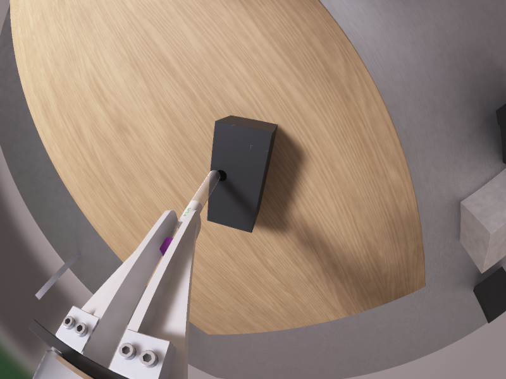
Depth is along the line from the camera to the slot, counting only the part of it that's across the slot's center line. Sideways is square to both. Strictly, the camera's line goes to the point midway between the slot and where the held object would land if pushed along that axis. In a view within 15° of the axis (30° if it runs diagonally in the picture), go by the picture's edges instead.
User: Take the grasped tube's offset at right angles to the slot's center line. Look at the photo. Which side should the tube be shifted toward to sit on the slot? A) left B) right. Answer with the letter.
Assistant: B
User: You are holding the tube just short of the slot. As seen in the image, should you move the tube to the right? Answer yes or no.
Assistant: Yes
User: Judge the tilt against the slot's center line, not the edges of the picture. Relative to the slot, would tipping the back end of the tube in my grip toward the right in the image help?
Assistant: No
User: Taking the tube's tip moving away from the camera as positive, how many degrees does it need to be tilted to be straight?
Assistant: 5°
